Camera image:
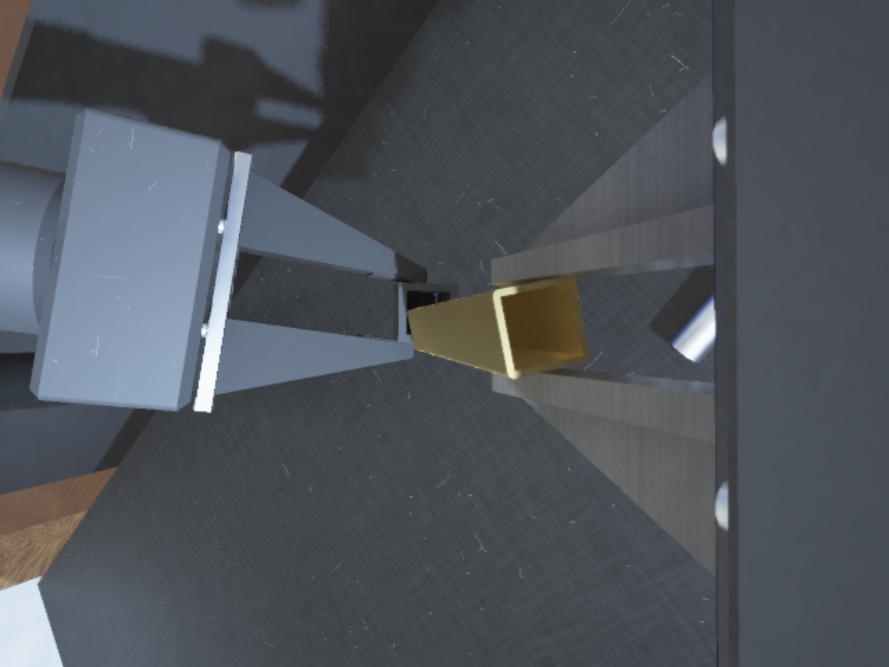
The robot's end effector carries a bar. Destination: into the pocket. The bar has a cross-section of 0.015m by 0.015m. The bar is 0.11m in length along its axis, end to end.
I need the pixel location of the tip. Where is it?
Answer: (430, 326)
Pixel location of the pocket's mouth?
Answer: (428, 312)
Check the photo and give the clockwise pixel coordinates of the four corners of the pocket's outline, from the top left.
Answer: (407, 290), (450, 291), (449, 334), (406, 334)
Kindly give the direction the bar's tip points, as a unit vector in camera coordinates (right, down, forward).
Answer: [-0.22, 0.00, 0.98]
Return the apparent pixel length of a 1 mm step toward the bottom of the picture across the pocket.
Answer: 2.6
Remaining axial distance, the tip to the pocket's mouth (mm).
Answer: Can't tell exactly when looking along the axis: about 0 to 15 mm. A look from the side would help.
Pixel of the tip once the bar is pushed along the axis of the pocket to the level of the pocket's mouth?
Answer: (428, 326)
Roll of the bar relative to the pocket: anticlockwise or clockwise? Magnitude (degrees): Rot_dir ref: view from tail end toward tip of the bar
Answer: 12° anticlockwise
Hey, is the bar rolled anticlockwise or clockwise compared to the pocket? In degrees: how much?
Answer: 12° anticlockwise
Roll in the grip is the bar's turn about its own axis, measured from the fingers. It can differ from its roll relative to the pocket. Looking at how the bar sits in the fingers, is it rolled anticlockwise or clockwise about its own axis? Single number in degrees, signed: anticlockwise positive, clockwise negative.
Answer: 11
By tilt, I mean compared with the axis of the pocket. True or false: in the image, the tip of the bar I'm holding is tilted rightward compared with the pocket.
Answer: False
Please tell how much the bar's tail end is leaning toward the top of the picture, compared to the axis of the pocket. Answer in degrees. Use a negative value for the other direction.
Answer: 2
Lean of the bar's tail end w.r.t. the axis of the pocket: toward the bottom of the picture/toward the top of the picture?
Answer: up
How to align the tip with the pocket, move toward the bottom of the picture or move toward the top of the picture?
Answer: up
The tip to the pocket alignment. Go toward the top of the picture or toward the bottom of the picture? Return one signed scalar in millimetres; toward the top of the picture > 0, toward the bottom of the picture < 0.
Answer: 5
